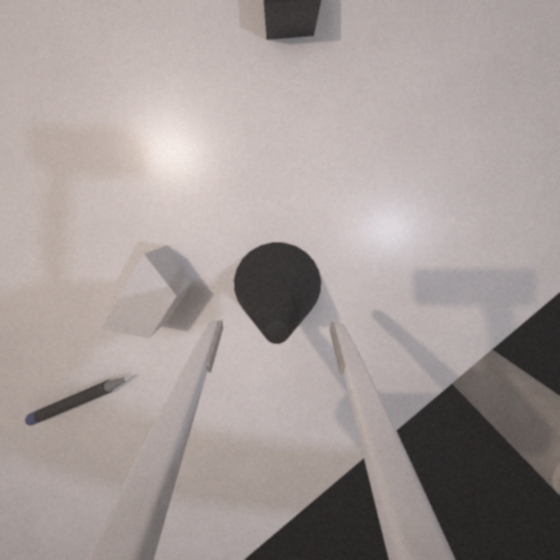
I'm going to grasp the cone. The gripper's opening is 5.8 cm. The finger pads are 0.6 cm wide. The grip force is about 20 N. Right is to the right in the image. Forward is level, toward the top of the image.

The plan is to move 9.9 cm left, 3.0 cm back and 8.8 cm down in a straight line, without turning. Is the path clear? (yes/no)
no
